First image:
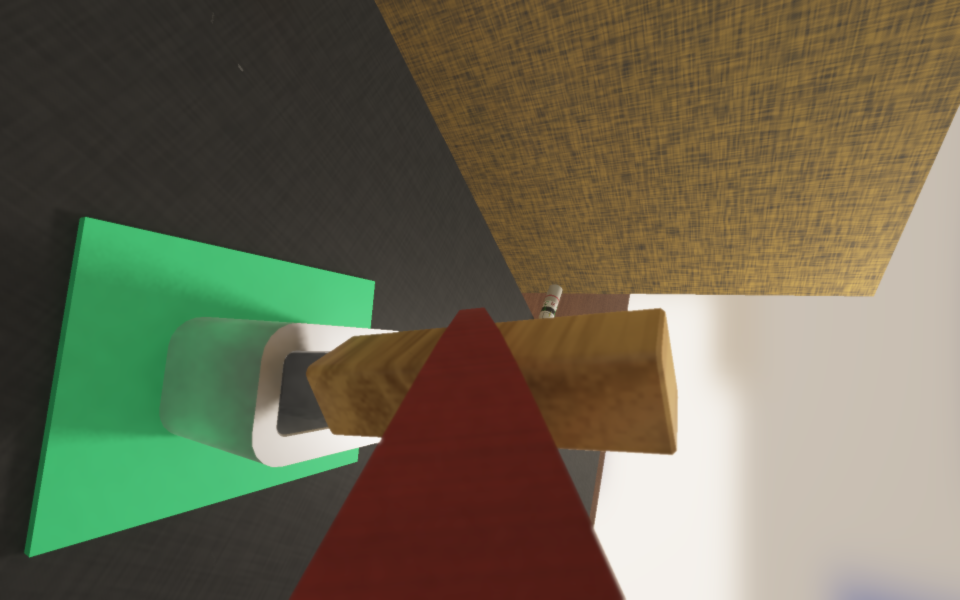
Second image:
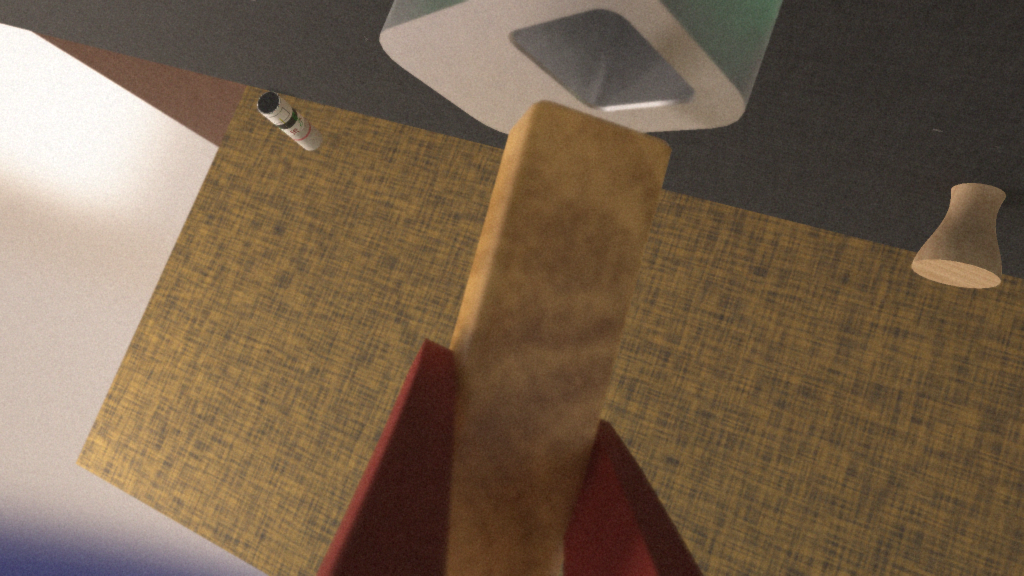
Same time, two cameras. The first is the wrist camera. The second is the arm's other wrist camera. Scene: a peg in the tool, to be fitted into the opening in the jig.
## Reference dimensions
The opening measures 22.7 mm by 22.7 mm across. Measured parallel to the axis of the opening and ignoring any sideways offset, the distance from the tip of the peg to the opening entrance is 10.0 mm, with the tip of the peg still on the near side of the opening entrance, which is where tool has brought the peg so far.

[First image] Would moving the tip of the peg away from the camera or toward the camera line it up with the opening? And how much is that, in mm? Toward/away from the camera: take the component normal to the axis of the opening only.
0.7 mm toward

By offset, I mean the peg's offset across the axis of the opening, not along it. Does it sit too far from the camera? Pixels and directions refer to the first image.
Yes.

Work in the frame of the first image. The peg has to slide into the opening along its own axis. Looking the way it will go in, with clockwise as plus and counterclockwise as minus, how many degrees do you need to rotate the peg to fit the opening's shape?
+28.9°

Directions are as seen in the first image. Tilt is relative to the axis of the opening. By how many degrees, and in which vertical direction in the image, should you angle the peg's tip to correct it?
7.1° up

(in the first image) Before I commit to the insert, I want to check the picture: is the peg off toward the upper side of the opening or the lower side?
It's off toward the upper side in the picture.

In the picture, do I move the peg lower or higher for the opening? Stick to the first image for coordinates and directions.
Move it lower in the picture.
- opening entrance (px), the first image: (315, 391)
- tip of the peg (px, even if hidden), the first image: (344, 383)
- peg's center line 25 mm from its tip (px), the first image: (413, 382)
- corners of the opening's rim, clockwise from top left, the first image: (286, 352), (348, 353), (341, 425), (276, 436)
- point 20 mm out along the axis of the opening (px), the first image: (365, 400)
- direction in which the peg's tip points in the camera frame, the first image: [-0.88, 0.11, 0.47]
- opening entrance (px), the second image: (600, 67)
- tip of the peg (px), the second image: (586, 136)
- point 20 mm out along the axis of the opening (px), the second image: (556, 184)
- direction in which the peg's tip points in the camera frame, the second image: [0.26, -0.96, 0.04]
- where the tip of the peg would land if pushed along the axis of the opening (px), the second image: (607, 80)
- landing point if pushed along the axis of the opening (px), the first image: (320, 379)

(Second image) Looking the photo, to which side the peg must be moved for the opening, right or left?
Left
